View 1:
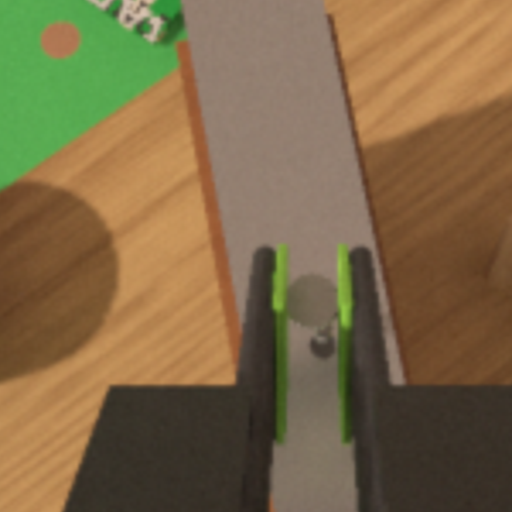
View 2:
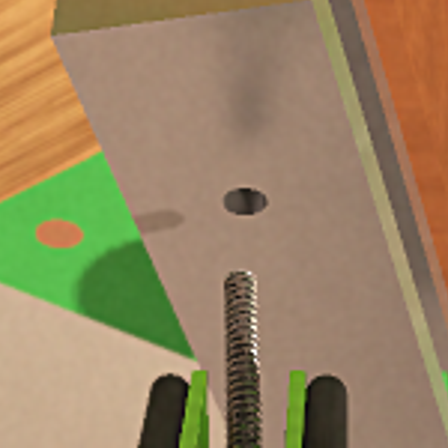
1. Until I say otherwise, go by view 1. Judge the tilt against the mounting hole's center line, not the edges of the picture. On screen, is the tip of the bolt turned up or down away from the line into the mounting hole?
up
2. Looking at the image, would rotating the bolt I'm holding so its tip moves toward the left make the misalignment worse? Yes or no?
No
